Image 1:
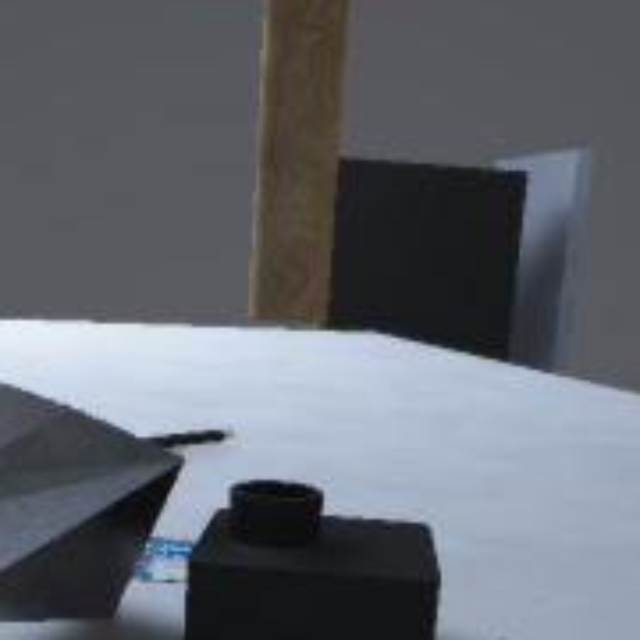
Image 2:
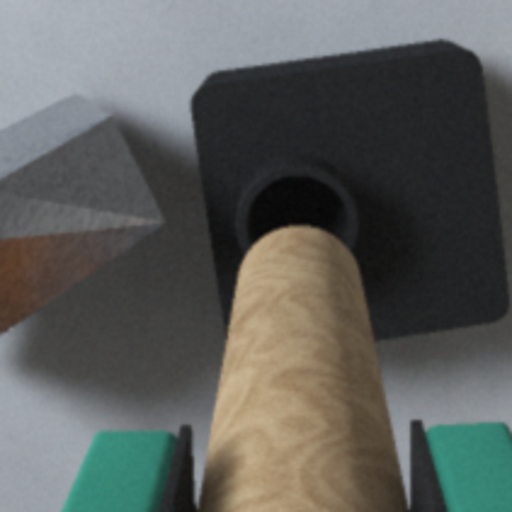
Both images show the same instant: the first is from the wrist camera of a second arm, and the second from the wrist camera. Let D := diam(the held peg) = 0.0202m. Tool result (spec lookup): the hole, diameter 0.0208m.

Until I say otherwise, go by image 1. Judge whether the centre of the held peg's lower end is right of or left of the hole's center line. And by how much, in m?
0.000 m

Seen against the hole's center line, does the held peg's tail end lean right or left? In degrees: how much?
0°

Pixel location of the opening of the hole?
(276, 489)

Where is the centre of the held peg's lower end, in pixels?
(287, 320)

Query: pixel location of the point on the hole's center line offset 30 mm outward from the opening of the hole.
(283, 377)

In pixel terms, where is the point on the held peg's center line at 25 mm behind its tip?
(293, 220)

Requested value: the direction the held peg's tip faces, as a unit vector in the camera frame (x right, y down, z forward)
[-0.05, 0.97, 0.25]

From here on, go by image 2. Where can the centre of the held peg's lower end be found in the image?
(299, 285)

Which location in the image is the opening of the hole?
(297, 225)

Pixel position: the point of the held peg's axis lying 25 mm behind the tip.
(300, 332)

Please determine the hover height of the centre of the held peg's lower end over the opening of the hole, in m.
0.045

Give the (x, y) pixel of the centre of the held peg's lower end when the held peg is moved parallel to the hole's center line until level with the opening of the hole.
(298, 225)

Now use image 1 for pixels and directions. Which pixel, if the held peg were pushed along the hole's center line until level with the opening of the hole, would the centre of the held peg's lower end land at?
(277, 489)
